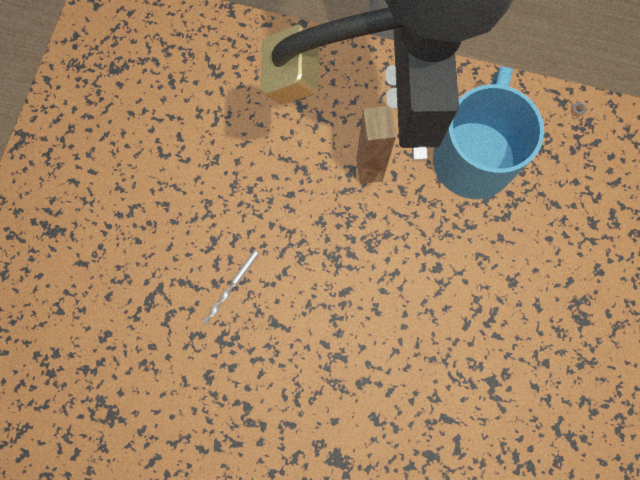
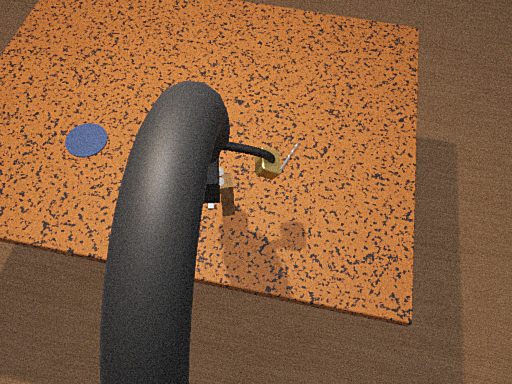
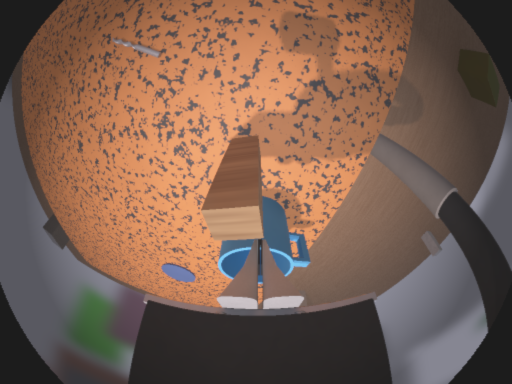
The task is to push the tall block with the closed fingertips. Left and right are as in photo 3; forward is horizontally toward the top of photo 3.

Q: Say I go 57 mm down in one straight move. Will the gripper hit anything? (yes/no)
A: yes
